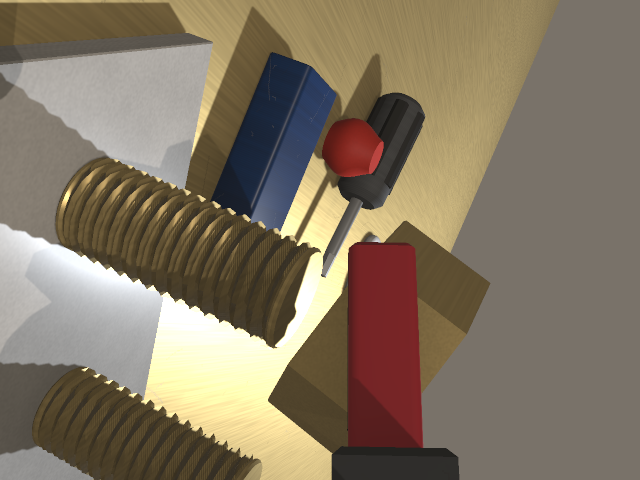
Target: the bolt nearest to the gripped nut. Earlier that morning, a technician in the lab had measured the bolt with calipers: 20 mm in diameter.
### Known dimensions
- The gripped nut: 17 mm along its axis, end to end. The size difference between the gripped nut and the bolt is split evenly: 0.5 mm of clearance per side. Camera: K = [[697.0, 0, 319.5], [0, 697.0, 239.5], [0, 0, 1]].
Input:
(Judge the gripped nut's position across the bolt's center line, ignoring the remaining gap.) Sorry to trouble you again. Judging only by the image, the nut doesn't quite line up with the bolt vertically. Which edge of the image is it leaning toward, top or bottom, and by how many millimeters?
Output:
Top, 1 mm
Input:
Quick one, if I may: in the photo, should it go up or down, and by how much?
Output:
Down, 1 mm
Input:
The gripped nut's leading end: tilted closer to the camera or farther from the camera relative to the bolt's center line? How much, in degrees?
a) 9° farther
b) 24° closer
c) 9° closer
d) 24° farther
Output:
c
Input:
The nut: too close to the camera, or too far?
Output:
Too close
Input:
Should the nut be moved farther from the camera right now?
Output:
Yes
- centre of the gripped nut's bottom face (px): (335, 309)
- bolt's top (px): (299, 299)
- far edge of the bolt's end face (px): (310, 304)
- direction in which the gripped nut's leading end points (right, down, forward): [-0.79, -0.60, 0.13]
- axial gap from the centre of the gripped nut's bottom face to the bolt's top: 8 mm
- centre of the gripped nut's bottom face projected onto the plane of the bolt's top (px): (291, 289)
